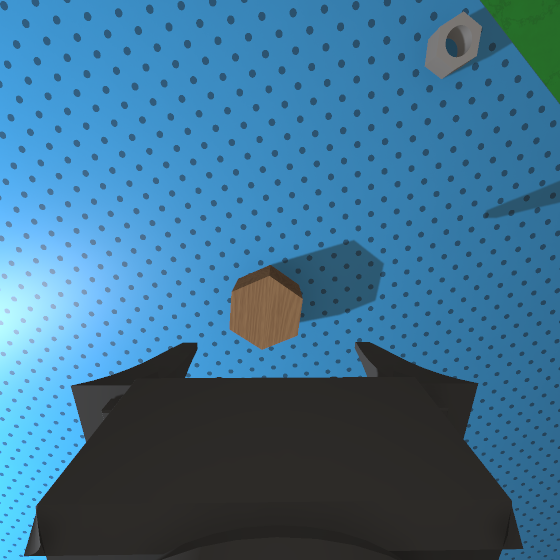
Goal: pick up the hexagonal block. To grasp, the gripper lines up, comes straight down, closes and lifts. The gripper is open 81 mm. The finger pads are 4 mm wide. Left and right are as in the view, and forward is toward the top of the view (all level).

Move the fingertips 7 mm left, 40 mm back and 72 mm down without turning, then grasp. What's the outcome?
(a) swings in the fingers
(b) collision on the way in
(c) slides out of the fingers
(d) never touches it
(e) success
c

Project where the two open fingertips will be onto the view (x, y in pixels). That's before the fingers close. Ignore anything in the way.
(218, 342) and (317, 341)

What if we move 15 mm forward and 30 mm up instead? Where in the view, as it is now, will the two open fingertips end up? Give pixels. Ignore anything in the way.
(171, 351) and (380, 351)

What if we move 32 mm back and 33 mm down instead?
(216, 361) and (336, 361)

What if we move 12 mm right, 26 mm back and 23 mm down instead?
(232, 361) and (360, 361)

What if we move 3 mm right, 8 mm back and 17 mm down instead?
(212, 342) and (351, 342)

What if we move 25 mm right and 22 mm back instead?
(248, 380) and (398, 379)

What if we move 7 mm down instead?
(201, 338) and (351, 337)

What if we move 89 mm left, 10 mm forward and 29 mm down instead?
(62, 307) and (197, 306)

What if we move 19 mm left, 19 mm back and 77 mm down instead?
(203, 315) and (302, 315)
